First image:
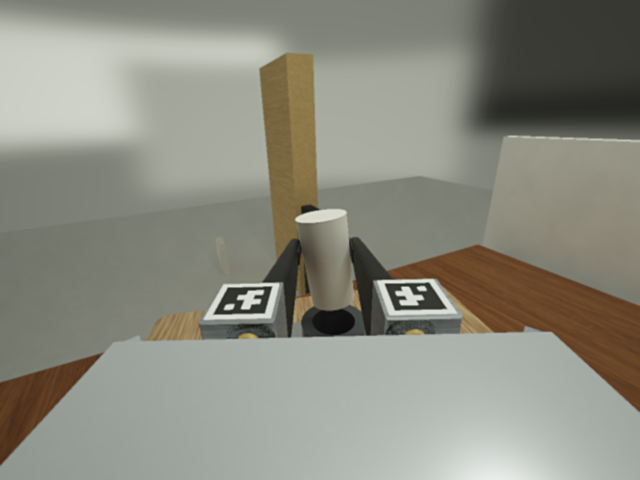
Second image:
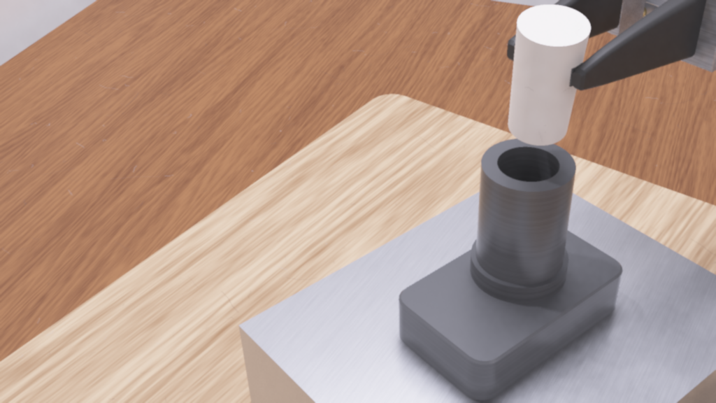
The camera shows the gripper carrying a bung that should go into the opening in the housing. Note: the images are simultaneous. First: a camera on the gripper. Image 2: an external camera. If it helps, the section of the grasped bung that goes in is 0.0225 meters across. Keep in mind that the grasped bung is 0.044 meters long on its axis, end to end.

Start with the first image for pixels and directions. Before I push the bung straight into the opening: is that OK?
No. Tilt the bung's upper end 6.9° to the right and 4.7° nearer to the camera, pivoting on its bottom. Move the bung 3 mm further from the camera. Then guide it straight in.
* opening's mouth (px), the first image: (333, 320)
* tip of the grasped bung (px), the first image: (333, 299)
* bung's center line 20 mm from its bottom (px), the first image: (327, 262)
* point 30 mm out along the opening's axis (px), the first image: (333, 271)
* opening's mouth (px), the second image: (528, 163)
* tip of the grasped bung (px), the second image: (537, 126)
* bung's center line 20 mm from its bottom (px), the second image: (544, 82)
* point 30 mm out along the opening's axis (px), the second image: (535, 94)
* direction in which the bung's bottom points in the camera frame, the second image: [0.02, 0.70, 0.71]
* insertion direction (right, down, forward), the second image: [0.04, 0.80, 0.60]
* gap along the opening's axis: 16 mm
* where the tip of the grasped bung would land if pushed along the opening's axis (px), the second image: (533, 160)
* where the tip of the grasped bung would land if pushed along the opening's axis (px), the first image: (333, 324)
